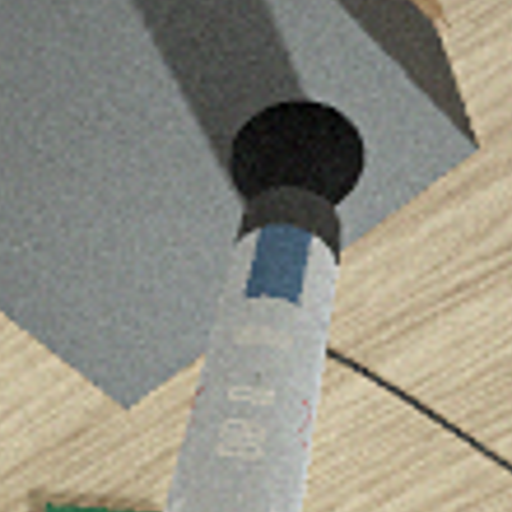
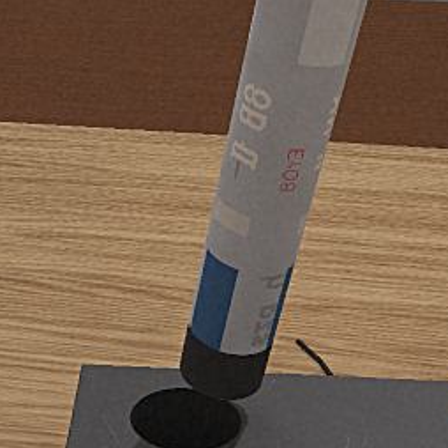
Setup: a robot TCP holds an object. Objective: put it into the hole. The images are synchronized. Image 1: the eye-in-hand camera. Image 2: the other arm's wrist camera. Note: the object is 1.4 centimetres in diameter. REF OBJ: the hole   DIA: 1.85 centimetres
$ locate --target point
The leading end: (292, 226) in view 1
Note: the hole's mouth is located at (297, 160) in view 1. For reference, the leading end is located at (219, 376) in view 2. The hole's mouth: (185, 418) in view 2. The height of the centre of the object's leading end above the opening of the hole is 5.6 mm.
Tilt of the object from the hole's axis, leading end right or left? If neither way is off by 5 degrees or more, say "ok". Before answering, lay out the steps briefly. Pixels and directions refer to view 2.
Leading end at (219, 376)
50 mm back along its center line: (286, 102)
If it were straight, that would be at (238, 83)
The difference has a component of 47.9 px right
At about 7.15 px/mm, that's 47.9 / 7.15 = 6.7 mm
Its rear end leans asin(6.7 / 50) = 8° that way, so its leading end points left
Final answer: Left

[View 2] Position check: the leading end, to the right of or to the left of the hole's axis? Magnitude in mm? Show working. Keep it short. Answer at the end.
Leading end at (219, 376), hole at (185, 418)
Gap along the axis ≈ 5.6 mm
Pushed straight in, it lands at (217, 404)
Its miss has a component of 31.7 px right
Scale that way ≈ 5.98 px/mm
Offset = 31.7 / 5.98 = 5.3 mm
Final answer: Right, 5.3 mm

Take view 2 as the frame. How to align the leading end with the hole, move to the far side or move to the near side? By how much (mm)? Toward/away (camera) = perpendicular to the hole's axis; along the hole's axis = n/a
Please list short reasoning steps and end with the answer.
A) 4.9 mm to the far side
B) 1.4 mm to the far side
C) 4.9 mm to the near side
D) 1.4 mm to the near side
View 2: leading end at (219, 376), hole at (185, 418)
View 1: leading end at (292, 226), hole at (297, 160)
Let g be the gap along the axis, d the offset away from view 2's camera, and s the offset to the right in view 2
s ≈ 5.3 mm
In view 2 it looks 7.3 mm out along the axis: 0.82 g + 0.57 d - 0.01 s = 7.3
In view 1 it looks -1.8 mm across the axis (right is positive): 0.54 d - 0.84 s = -1.8
Solving: g = 5.6 mm, d = 4.9 mm
Final answer: C

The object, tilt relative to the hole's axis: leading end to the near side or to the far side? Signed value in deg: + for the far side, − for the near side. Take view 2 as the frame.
7
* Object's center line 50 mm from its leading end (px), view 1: (238, 482)
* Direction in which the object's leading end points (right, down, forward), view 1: [0.17, -0.57, 0.80]
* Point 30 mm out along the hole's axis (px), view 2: (192, 256)
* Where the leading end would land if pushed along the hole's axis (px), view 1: (289, 204)

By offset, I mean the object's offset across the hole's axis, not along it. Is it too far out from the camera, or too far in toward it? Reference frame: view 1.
Too far out from the camera, 6.9 mm.

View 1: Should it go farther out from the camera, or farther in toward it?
Farther in toward the camera, 6.9 mm.
